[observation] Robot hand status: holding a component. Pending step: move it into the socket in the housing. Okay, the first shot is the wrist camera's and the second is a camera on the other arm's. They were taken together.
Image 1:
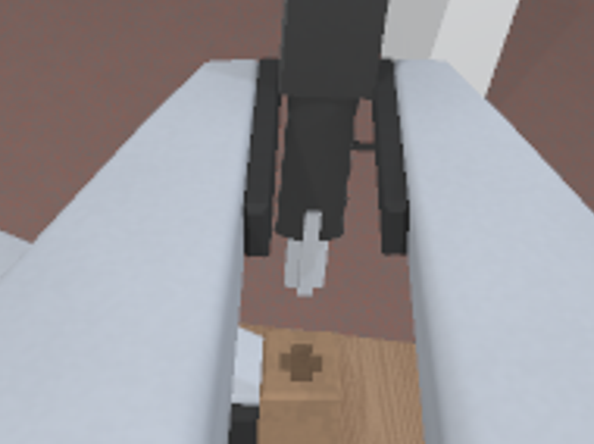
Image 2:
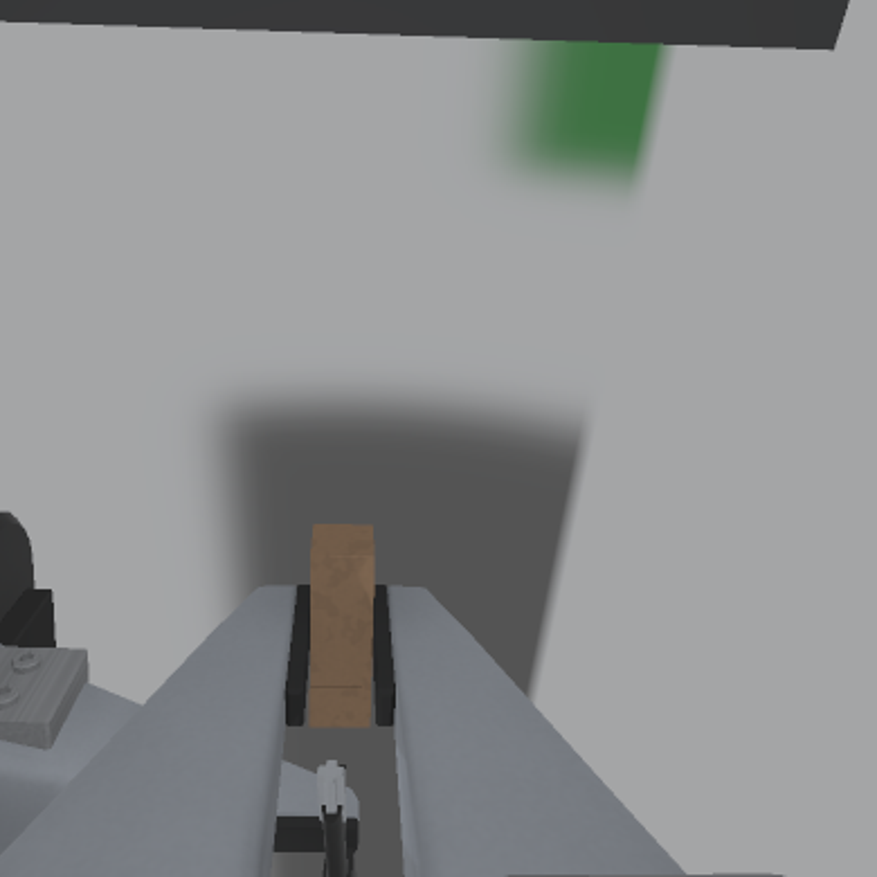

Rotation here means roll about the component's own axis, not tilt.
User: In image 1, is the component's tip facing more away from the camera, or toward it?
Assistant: Away
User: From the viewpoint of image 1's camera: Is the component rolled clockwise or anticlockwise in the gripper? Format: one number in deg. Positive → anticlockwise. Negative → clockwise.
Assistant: 5
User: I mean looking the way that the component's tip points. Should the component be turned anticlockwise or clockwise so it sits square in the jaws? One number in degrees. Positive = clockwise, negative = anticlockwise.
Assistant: 5
